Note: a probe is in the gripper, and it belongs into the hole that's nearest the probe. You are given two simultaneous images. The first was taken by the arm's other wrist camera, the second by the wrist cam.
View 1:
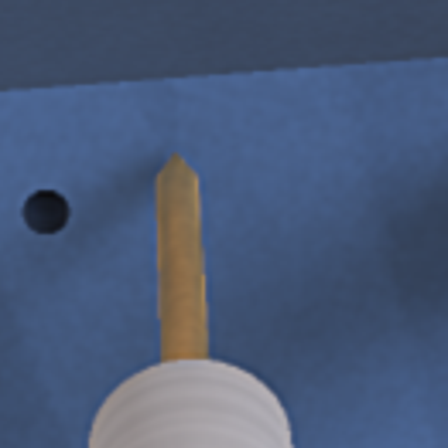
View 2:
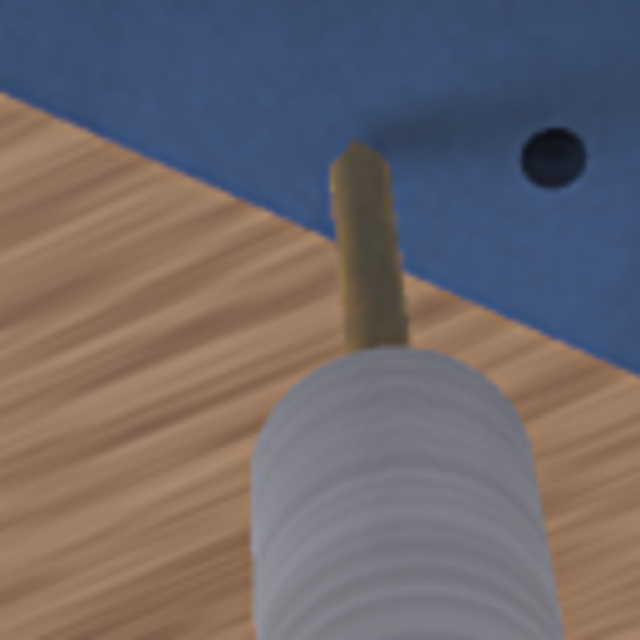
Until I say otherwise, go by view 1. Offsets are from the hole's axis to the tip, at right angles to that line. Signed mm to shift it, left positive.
7.3 mm
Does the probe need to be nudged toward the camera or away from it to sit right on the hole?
Away from it
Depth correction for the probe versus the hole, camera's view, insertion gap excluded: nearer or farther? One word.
farther
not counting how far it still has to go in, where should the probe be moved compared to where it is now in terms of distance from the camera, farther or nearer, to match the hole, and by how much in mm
farther, 3.7 mm
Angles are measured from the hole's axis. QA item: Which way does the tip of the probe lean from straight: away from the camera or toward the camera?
The tip leans 5° toward the camera.
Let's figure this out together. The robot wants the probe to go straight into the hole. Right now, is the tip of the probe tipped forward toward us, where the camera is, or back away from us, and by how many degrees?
Forward toward us, 5 degrees.
